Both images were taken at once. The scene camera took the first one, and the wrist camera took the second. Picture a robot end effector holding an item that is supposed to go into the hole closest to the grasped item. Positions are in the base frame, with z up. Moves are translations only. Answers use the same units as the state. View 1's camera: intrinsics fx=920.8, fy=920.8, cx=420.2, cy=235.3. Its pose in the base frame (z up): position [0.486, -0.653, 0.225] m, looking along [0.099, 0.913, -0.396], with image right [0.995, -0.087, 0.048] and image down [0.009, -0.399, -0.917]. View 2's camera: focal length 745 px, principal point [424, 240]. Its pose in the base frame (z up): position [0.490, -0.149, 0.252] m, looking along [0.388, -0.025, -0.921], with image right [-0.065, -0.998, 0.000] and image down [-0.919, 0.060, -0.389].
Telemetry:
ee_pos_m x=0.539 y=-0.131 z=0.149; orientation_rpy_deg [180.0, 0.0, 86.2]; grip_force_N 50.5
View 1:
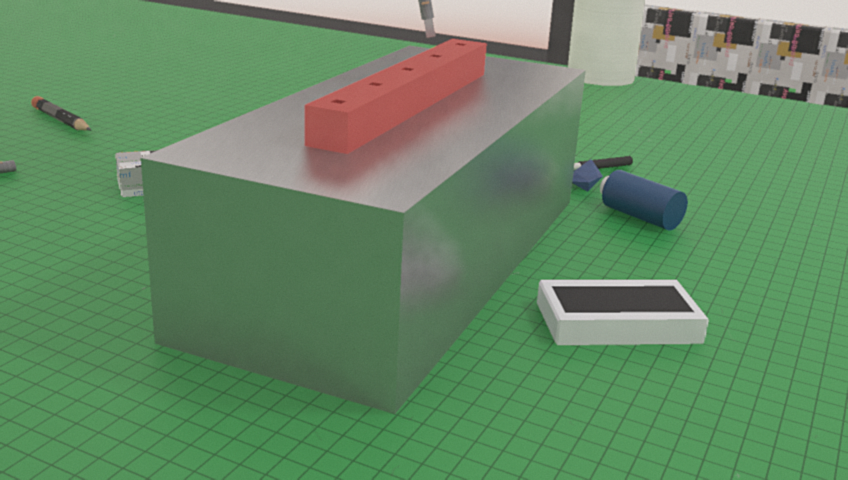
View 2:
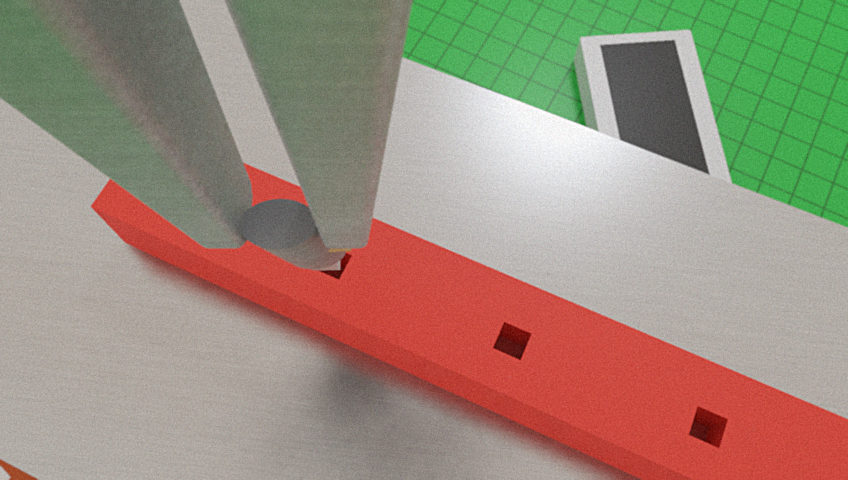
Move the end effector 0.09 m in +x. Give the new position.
x=0.629 y=-0.131 z=0.149
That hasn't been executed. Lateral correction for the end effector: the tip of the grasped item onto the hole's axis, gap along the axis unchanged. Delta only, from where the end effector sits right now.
x=0.003 y=0.000 z=0.000
